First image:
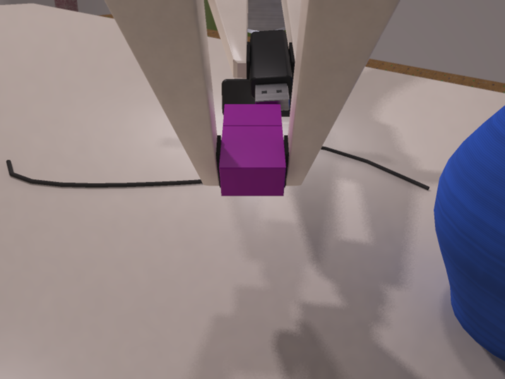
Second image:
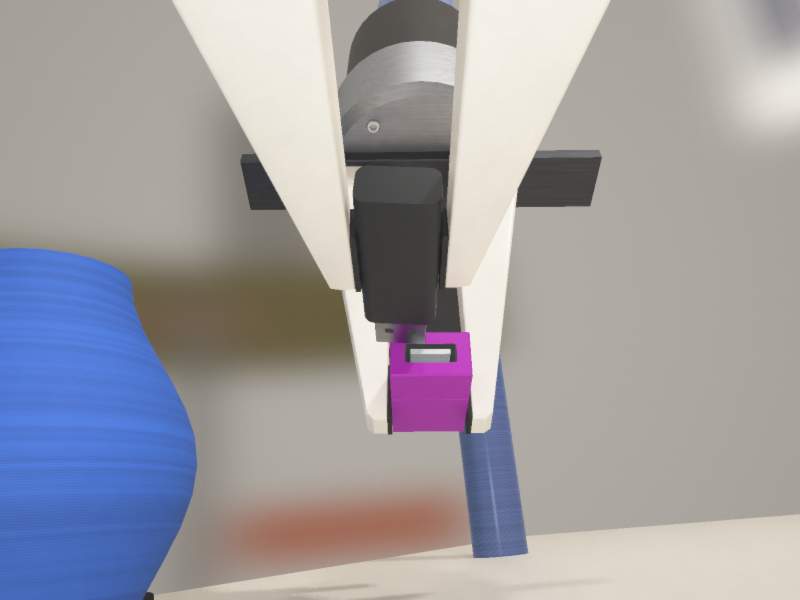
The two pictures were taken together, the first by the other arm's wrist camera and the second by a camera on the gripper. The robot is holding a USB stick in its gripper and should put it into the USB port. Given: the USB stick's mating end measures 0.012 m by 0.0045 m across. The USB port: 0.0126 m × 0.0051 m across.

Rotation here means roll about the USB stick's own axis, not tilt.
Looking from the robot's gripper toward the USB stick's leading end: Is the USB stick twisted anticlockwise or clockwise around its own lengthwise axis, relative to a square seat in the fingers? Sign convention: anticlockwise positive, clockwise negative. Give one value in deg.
-5

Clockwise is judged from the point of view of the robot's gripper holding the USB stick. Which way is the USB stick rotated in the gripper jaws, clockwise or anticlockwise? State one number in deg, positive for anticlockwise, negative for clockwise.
-5

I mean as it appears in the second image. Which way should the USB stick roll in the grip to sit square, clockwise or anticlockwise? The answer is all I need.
Anticlockwise

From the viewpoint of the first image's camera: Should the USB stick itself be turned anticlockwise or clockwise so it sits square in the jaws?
Clockwise
